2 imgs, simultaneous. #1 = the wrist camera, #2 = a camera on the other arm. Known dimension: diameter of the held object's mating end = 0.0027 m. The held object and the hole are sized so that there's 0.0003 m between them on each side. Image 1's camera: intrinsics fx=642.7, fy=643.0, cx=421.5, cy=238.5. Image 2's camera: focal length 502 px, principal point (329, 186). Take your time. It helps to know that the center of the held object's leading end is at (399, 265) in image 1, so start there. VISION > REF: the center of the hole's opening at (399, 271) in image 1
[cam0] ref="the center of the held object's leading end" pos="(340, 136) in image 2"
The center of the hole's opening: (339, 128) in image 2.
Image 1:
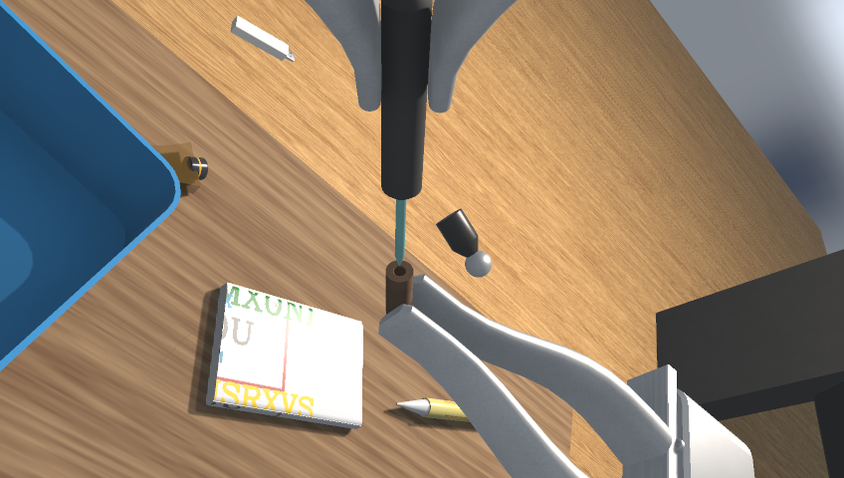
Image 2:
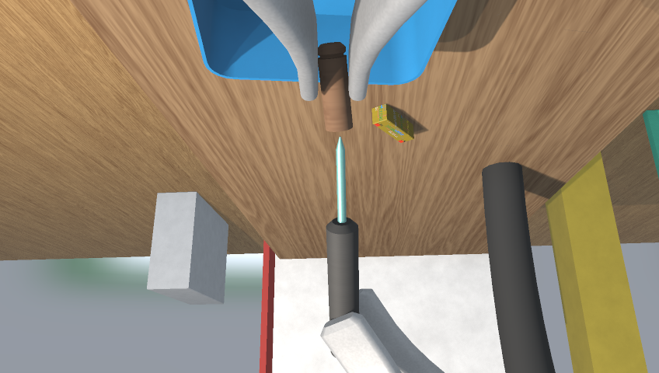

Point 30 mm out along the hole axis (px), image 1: (400, 198)
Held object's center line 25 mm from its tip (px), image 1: (401, 200)
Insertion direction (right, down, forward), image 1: [-0.04, 0.65, 0.76]
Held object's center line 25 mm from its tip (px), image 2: (341, 213)
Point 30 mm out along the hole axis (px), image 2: (348, 220)
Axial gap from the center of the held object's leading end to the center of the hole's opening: 2.6 mm
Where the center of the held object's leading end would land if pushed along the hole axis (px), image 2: (339, 127)
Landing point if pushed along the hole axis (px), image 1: (399, 271)

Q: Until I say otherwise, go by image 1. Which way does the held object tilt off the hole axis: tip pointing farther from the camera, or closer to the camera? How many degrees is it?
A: 4.4 degrees closer

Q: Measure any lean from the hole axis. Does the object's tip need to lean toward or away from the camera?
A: It needs to lean away from the camera.
